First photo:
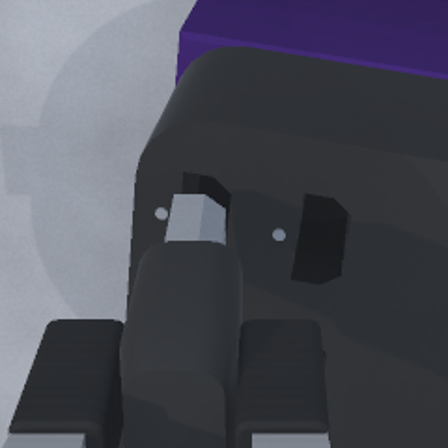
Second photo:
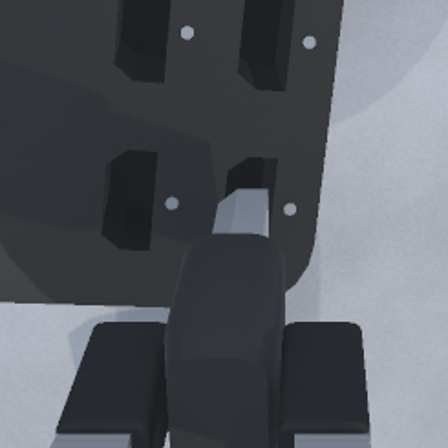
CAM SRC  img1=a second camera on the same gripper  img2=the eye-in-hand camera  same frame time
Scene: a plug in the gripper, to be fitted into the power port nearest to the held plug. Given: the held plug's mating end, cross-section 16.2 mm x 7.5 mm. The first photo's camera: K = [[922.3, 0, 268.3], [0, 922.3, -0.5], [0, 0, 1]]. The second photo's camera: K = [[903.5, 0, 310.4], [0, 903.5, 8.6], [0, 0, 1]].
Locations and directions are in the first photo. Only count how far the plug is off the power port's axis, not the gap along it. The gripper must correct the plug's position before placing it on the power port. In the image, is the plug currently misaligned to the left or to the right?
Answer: To the right
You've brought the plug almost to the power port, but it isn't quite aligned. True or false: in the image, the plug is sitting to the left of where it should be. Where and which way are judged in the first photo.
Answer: False
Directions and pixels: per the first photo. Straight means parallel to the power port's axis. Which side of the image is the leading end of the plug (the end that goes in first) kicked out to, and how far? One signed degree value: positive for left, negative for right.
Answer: 6°
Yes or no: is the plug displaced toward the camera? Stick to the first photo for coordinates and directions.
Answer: Yes
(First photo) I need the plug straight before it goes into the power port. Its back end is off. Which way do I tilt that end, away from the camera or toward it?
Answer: Away from the camera.
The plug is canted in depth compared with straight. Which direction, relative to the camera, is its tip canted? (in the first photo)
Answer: Away from the camera
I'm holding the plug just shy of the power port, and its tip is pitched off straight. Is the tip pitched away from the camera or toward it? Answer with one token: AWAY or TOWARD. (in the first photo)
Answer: AWAY
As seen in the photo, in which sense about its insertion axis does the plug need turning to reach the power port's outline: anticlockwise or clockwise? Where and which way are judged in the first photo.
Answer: clockwise
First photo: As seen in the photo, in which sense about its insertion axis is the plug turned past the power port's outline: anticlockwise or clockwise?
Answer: anticlockwise
